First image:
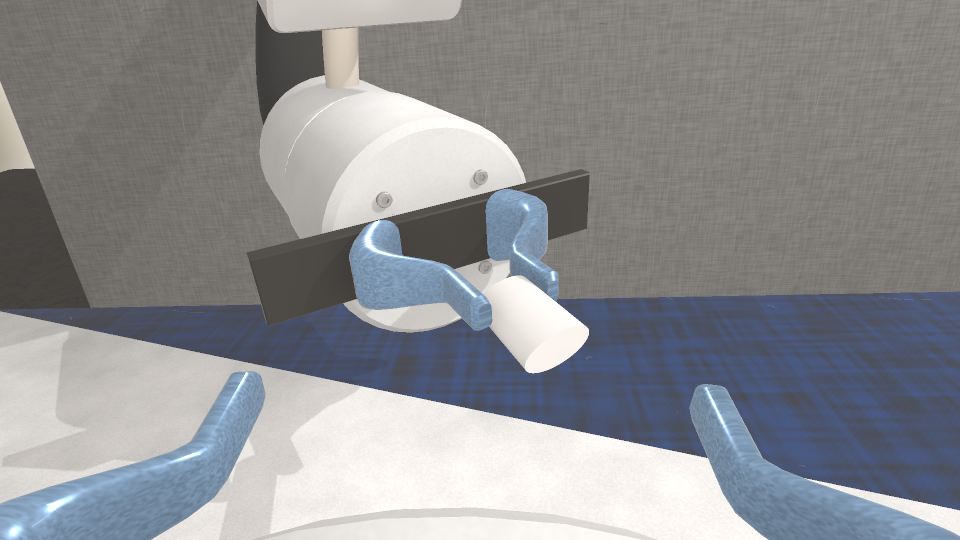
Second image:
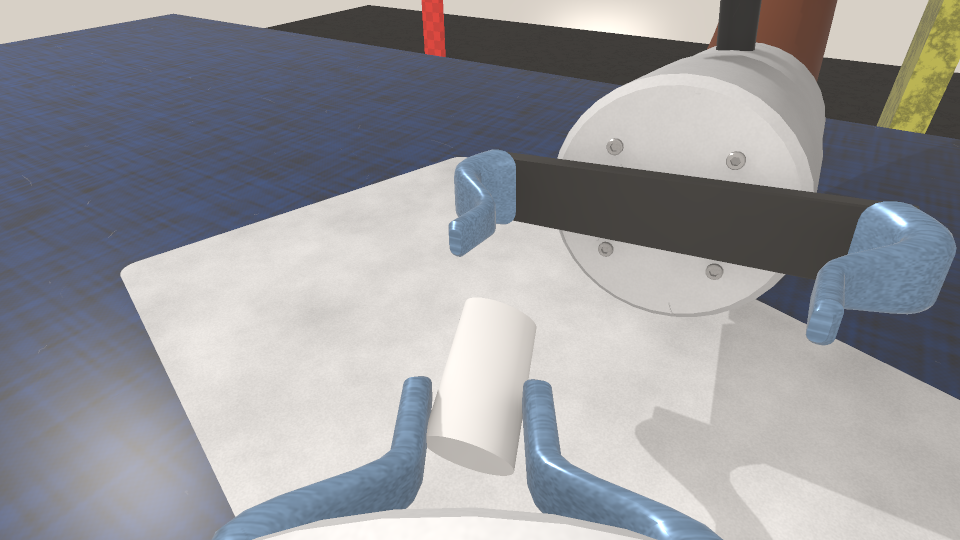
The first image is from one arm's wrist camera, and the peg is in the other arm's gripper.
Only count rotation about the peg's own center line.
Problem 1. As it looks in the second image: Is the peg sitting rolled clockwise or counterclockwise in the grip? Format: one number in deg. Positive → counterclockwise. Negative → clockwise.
-19
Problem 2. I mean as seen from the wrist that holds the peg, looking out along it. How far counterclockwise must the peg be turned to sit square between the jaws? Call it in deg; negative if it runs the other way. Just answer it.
19
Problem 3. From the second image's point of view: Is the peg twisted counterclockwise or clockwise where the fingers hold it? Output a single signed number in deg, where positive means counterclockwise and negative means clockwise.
-19
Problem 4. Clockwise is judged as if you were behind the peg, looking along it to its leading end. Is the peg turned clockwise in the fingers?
yes
